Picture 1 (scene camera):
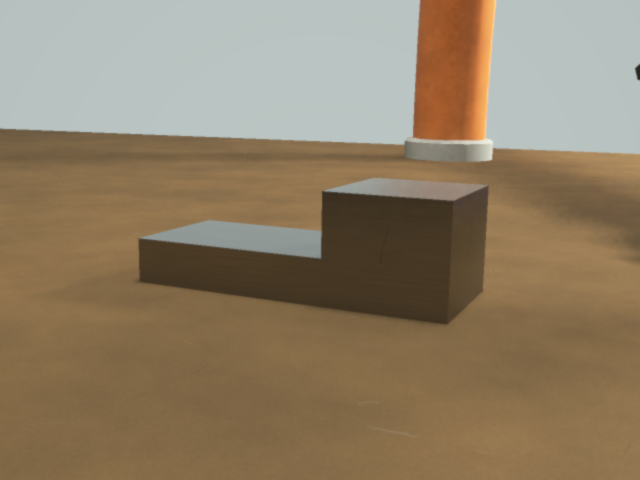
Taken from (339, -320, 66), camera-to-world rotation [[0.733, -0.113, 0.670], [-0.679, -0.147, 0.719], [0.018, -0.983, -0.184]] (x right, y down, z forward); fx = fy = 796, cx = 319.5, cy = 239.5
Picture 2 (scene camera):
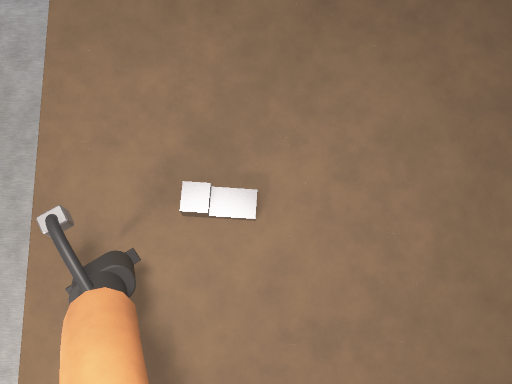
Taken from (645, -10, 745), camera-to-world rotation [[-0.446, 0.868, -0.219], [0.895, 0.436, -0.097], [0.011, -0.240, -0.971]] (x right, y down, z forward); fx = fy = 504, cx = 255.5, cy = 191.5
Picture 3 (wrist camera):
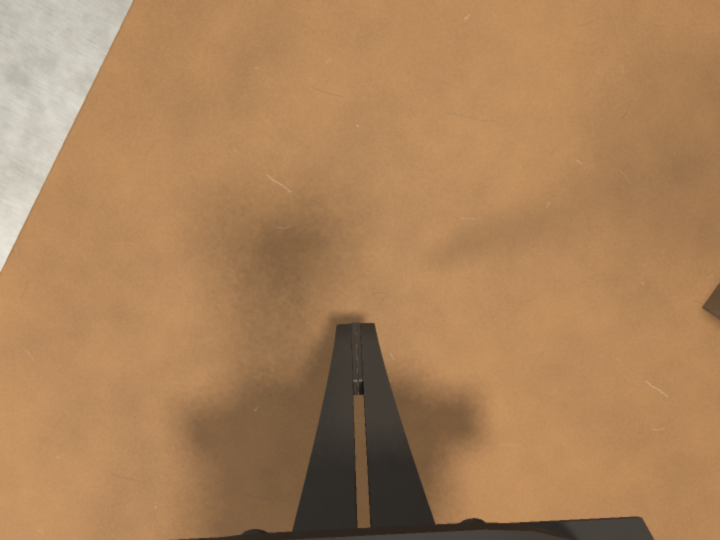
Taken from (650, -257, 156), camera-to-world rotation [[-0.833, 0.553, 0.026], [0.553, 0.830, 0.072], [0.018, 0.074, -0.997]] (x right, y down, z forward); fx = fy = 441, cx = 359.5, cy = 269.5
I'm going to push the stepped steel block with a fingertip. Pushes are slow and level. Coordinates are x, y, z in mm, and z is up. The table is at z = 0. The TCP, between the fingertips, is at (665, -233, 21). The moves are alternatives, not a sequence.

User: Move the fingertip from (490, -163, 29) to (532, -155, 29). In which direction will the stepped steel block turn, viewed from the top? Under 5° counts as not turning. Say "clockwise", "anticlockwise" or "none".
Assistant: anticlockwise

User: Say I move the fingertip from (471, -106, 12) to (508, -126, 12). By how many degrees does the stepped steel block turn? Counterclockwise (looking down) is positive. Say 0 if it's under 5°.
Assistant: -18

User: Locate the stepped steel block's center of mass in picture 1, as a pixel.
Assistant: (341, 250)

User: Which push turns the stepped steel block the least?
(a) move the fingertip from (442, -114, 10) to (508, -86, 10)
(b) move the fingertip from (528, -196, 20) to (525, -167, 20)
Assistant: (b)

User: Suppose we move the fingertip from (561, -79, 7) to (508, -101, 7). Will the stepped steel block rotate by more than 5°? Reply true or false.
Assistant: true

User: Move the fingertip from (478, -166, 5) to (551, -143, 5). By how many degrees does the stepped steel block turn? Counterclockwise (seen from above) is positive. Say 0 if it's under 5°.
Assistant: 55

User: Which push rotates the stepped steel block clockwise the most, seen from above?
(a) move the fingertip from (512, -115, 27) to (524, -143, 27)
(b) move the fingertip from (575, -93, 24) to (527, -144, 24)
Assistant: (b)

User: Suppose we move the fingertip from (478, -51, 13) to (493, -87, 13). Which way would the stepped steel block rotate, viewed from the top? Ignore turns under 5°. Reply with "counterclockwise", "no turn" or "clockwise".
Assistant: no turn
